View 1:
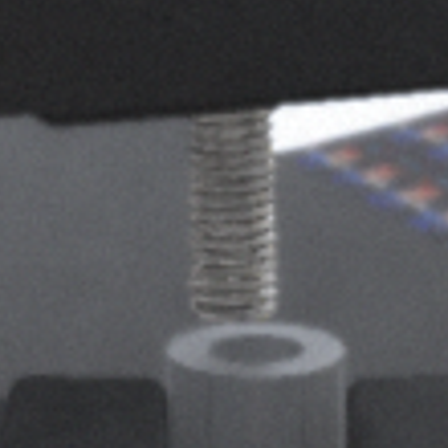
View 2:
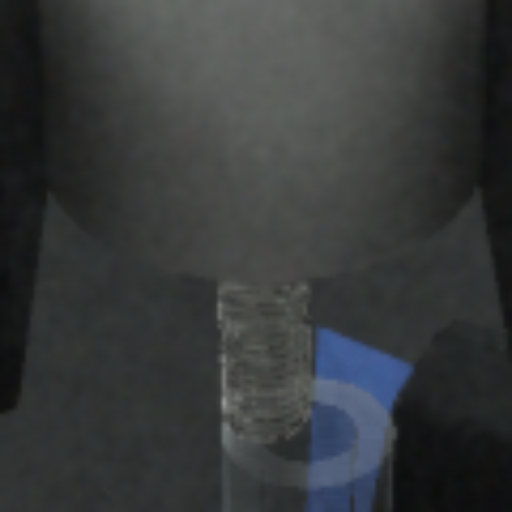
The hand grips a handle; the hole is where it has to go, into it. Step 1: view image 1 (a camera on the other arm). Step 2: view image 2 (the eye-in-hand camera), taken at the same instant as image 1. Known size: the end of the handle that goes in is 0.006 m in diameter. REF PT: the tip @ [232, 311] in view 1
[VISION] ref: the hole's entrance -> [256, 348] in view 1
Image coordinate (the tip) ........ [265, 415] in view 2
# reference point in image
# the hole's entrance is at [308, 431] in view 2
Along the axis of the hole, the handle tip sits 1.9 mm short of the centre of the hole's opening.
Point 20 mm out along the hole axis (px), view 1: [256, 54]
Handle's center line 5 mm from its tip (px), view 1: [232, 240]
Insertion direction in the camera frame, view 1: [0.00, 1.00, 0.10]
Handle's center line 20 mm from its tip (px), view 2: [263, 187]
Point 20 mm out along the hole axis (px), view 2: [310, 207]
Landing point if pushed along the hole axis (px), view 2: [265, 435]
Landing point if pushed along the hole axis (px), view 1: [232, 337]
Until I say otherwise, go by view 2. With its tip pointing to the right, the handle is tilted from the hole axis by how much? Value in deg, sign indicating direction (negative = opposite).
0
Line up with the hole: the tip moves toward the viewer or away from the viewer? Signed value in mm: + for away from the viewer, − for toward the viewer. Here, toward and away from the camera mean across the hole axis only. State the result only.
0.4
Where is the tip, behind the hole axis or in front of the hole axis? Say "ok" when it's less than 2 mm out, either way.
ok
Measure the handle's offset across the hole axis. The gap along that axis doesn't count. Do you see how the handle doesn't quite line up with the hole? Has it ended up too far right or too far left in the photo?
It's ended up too far left.
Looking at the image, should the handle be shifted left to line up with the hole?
No
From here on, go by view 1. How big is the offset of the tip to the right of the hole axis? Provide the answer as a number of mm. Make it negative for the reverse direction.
-1.6
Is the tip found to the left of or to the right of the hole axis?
Left
